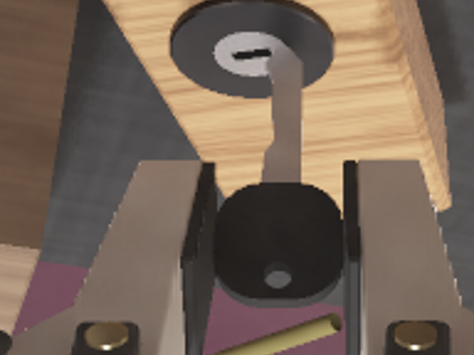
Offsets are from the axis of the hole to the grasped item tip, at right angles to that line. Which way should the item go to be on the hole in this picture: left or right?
left
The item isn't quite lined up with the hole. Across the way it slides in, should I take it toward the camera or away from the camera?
away
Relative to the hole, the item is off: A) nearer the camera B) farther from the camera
A
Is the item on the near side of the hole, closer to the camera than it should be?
Yes
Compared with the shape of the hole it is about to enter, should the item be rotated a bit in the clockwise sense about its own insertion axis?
No
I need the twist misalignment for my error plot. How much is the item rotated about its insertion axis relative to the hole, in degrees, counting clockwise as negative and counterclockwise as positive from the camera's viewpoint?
-13°
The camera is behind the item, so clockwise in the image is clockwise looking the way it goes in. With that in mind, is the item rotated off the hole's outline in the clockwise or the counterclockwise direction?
It's rotated off in the clockwise direction.
